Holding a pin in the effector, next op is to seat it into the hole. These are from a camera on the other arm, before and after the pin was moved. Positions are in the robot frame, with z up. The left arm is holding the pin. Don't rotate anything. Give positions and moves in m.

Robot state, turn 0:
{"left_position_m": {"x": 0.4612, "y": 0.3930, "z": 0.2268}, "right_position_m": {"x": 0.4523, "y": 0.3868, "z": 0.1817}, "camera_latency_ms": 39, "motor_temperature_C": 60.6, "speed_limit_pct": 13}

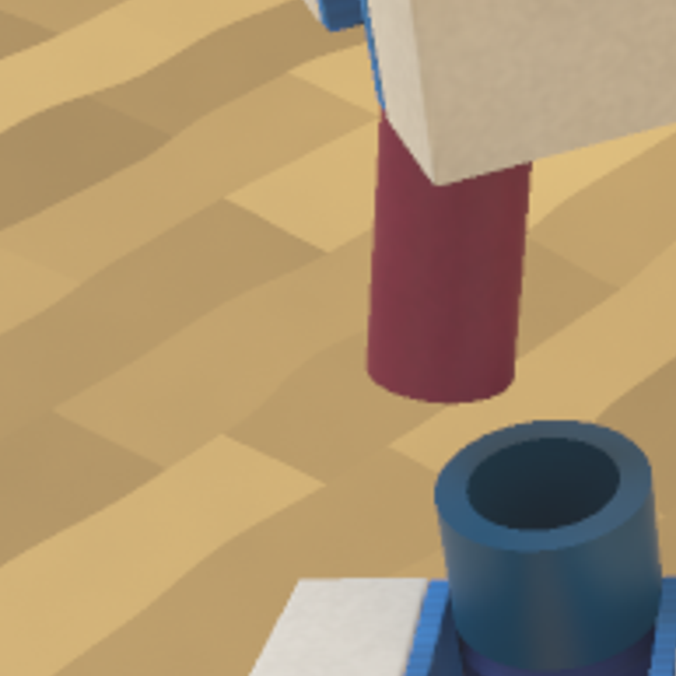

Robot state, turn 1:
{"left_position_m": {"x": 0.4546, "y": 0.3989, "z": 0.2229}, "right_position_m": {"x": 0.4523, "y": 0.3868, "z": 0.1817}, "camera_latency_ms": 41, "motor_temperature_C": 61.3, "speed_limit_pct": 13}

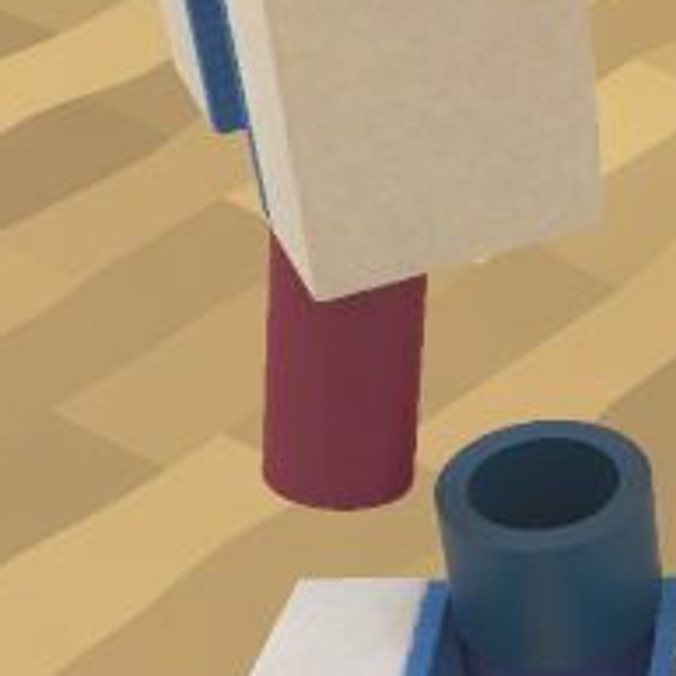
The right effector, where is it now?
{"x": 0.4523, "y": 0.3868, "z": 0.1817}
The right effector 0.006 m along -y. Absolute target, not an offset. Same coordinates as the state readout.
{"x": 0.4523, "y": 0.3808, "z": 0.1817}
